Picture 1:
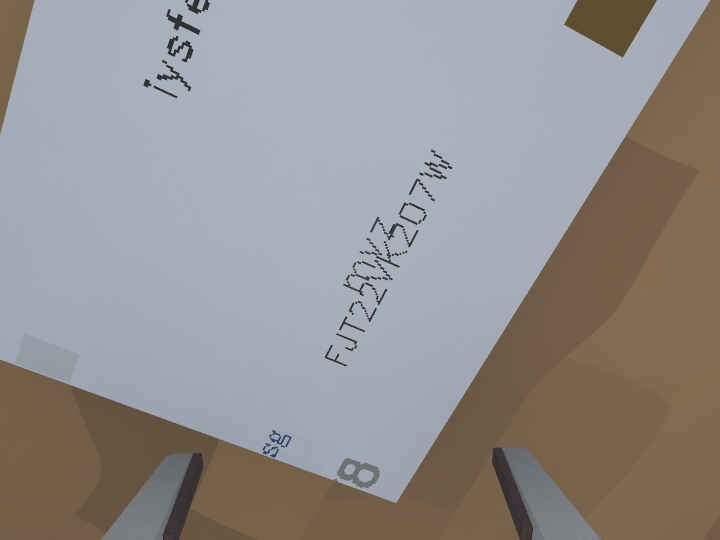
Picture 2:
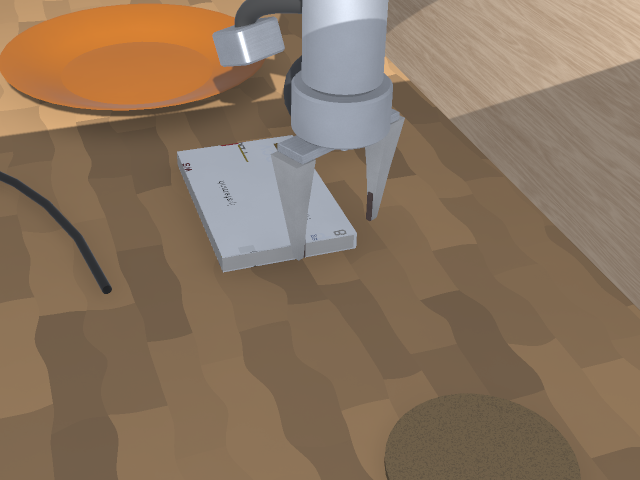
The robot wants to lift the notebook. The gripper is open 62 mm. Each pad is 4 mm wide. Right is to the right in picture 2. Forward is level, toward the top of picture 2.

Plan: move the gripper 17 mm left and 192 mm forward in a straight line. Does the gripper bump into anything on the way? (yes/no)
yes
